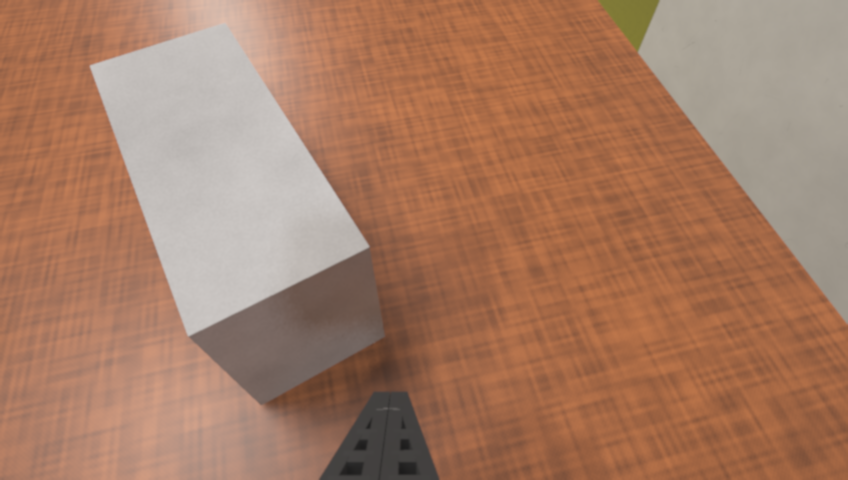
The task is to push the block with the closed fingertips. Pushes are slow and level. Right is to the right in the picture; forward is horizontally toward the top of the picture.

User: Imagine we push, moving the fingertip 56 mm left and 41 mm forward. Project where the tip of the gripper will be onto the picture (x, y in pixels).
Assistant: [211, 262]

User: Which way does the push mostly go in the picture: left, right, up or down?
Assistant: left

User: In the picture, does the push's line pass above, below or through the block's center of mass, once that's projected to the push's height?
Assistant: Below it

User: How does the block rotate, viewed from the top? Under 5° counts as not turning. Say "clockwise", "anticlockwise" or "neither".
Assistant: clockwise
